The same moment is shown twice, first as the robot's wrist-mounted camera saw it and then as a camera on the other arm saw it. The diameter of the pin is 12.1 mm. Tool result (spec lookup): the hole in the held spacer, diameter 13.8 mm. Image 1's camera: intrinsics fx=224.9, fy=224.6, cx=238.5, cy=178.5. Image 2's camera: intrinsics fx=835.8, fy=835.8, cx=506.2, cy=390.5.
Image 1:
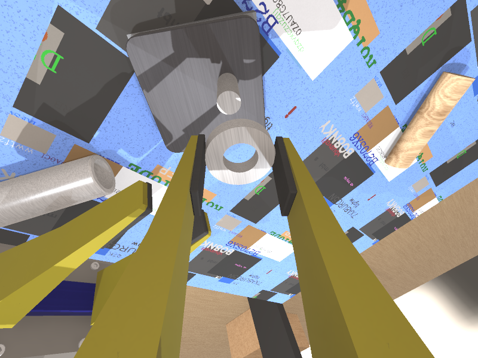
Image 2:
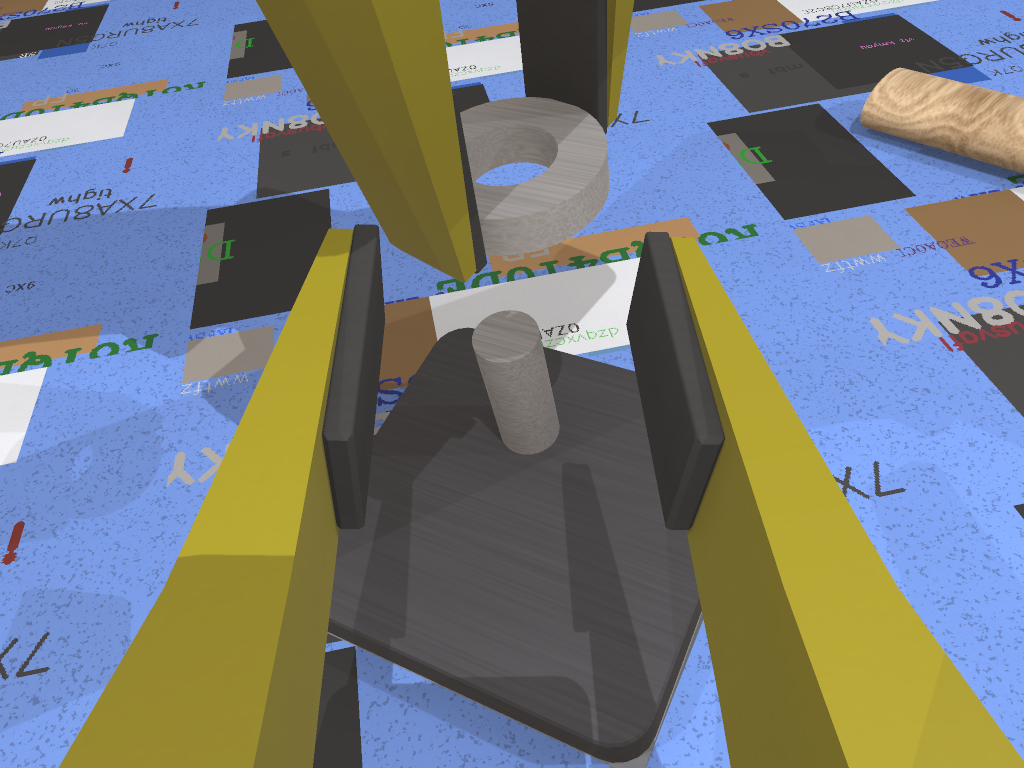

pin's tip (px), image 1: (228, 103)
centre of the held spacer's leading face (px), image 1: (239, 149)
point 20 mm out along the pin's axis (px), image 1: (230, 121)
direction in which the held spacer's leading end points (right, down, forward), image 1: [-0.10, -0.65, 0.75]
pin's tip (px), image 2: (505, 335)
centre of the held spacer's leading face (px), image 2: (514, 192)
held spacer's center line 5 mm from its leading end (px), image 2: (509, 163)
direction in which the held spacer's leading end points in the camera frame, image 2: [0.15, 0.62, 0.77]
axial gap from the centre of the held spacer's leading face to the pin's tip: 32.1 mm
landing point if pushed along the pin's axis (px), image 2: (544, 336)
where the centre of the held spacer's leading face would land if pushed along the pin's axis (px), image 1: (235, 115)
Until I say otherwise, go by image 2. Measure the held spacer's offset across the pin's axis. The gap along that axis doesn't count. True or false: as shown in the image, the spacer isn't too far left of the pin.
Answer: True
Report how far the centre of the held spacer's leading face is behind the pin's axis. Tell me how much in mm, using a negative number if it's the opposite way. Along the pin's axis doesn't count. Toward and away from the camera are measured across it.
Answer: -2.2
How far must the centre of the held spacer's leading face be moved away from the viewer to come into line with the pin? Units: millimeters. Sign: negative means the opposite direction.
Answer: 2.2
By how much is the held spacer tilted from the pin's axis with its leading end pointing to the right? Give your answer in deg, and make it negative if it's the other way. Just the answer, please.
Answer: -1.5
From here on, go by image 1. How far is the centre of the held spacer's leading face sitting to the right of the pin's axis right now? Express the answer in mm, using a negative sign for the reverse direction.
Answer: 2.5
